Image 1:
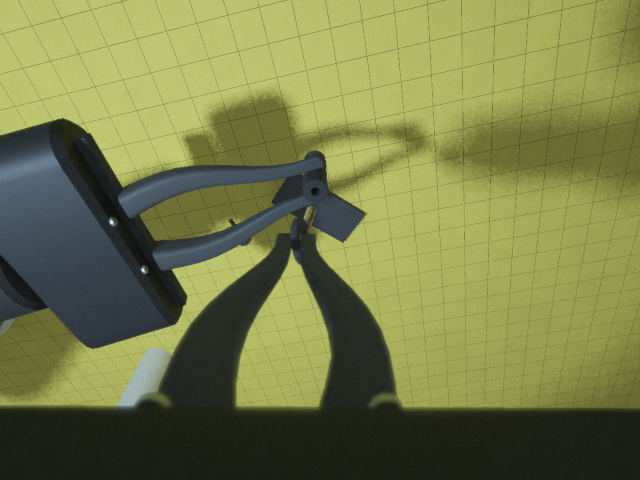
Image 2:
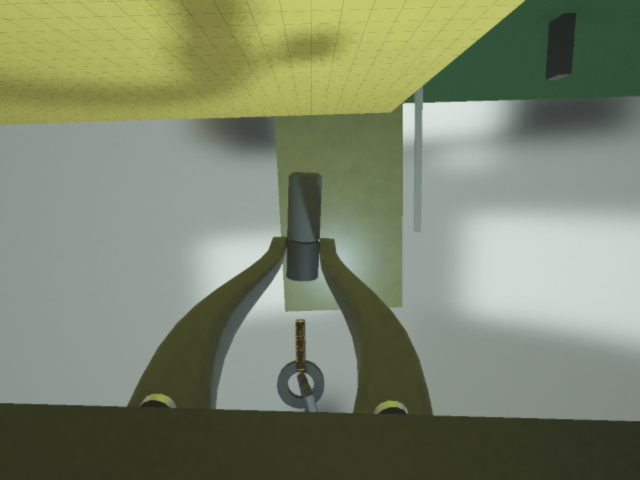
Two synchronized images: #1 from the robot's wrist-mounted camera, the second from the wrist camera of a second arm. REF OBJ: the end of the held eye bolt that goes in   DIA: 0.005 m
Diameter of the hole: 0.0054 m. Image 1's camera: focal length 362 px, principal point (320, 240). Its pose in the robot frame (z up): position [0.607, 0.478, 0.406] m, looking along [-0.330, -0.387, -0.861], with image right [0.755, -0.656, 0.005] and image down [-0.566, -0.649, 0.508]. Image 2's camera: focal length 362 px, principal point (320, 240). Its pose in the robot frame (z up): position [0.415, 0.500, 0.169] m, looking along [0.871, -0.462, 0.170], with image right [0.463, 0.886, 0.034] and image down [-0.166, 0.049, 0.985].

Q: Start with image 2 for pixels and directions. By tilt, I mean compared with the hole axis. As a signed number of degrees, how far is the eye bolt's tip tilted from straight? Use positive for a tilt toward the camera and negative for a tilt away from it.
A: -9°
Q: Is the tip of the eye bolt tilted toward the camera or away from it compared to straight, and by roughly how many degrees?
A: Away from the camera, 9°
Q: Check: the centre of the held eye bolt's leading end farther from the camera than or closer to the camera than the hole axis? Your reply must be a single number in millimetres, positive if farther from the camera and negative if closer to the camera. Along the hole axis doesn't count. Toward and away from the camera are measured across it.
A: -2.3
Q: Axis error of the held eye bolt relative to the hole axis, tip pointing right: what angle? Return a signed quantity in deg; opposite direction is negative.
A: -2
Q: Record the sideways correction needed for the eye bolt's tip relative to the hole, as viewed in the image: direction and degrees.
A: Right, 2°
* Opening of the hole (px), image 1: (315, 191)
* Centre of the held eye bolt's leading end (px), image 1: (311, 210)
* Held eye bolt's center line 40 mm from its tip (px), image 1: (296, 254)
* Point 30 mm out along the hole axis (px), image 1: (315, 219)
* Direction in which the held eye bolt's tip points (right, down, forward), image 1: [0.14, -0.55, 0.82]
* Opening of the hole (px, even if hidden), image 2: (302, 277)
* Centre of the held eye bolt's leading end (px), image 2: (300, 319)
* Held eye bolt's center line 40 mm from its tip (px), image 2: (301, 406)
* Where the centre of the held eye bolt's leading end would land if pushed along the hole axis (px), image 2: (301, 278)
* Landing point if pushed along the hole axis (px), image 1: (311, 192)
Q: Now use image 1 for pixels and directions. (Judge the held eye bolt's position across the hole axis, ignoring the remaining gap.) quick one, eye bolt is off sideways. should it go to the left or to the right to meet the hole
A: to the right
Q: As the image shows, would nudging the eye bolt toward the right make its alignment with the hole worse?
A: No
